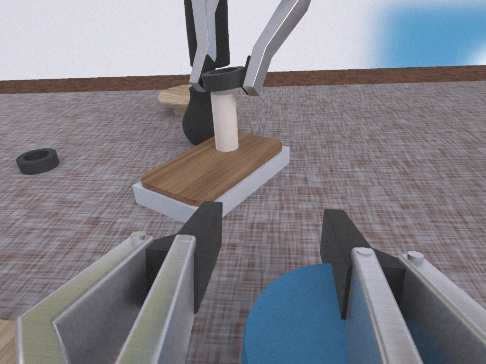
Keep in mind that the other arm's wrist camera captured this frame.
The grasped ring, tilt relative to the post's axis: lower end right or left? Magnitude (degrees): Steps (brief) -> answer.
Lower end at (225, 86)
10 mm back along its center line: (223, 71)
If it were straight, that would be at (224, 71)
The difference has a component of 1.5 px left
At about 1.51 px/mm, that's 1.5 / 1.51 = 1.0 mm
Its top leans asin(1.0 / 10) = 6° that way, so its lower end points right
Answer: Right, 6°

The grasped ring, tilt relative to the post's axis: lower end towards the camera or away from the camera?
Towards

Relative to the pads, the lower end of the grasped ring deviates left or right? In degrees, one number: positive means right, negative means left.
7

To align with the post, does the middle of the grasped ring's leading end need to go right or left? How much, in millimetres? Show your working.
Lower end at (225, 86), post at (222, 92)
Gap along the axis ≈ 4.1 mm
Pushed straight on, it lands at (226, 92)
Its miss has a component of 3.5 px right
Scale that way ≈ 1.47 px/mm
Offset = 3.5 / 1.47 = 2.4 mm
Answer: Left, 2.4 mm
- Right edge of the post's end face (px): (235, 91)
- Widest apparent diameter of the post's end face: 25 px
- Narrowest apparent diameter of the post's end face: 6 px
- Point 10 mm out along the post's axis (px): (221, 77)
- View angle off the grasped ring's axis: 81°
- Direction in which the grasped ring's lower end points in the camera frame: [0.16, 0.89, 0.42]
